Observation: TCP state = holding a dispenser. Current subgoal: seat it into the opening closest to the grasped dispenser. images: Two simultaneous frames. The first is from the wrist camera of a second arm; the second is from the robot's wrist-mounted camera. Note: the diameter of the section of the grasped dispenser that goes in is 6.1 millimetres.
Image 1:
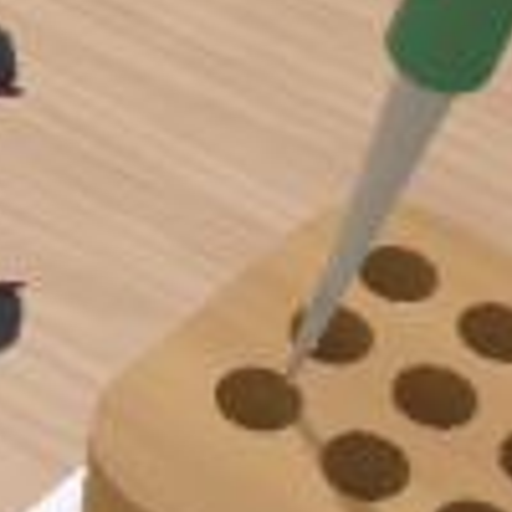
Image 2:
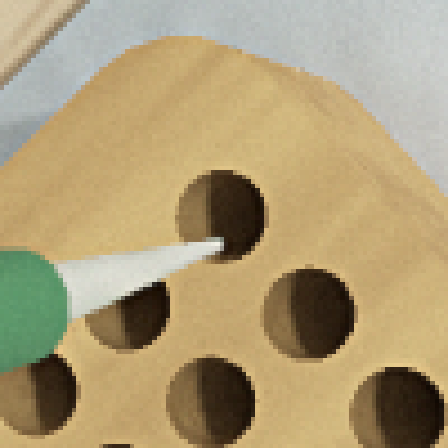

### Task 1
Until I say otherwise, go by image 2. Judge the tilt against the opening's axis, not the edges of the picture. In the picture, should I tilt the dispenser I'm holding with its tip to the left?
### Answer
Yes

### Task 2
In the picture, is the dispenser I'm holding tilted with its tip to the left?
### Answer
No

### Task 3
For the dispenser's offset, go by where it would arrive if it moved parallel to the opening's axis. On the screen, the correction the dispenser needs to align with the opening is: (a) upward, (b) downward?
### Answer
(a) upward

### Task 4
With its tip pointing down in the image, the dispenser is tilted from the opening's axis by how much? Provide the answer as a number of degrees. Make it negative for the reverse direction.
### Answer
-6
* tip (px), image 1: (288, 380)
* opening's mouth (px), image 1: (259, 398)
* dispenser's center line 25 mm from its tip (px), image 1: (363, 218)
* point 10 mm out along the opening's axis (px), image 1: (273, 329)
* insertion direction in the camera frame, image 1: [-0.12, 0.74, 0.66]
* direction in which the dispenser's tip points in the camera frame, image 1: [-0.25, 0.65, 0.72]
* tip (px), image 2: (216, 245)
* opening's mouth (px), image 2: (221, 216)
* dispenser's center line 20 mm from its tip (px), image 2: (138, 268)
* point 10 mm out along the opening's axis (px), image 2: (196, 215)
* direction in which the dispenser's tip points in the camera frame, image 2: [0.50, -0.21, 0.84]
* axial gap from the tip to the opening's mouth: 2.4 mm
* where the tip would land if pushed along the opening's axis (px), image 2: (222, 245)
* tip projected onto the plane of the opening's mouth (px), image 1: (285, 396)
